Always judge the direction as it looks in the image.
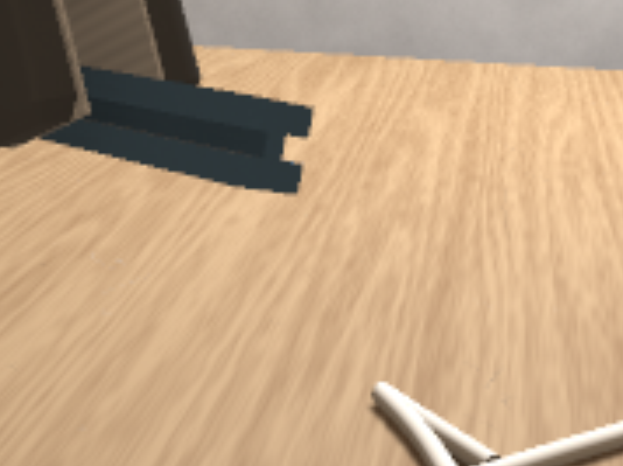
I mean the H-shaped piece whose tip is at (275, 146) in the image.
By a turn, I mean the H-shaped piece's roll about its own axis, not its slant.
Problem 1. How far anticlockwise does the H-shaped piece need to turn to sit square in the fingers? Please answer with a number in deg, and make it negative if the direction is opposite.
+14
